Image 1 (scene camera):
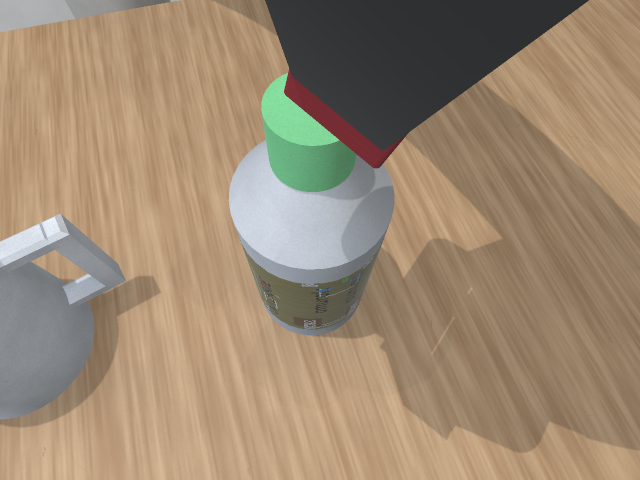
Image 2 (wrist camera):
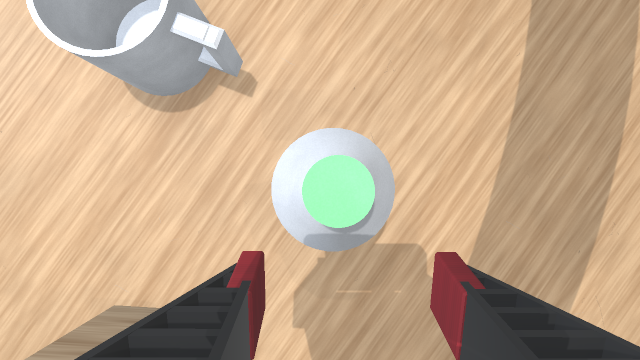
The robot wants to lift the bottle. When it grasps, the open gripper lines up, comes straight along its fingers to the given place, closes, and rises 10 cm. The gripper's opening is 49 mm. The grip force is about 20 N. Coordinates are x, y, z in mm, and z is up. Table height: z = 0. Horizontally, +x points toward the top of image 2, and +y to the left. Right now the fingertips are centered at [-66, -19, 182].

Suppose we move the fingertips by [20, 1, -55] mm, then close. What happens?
It's held firmly, and lifts cleanly.

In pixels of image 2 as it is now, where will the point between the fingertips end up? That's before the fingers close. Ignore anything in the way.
[335, 203]

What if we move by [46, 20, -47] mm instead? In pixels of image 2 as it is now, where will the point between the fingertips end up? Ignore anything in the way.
[292, 140]

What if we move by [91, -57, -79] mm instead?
[448, 57]
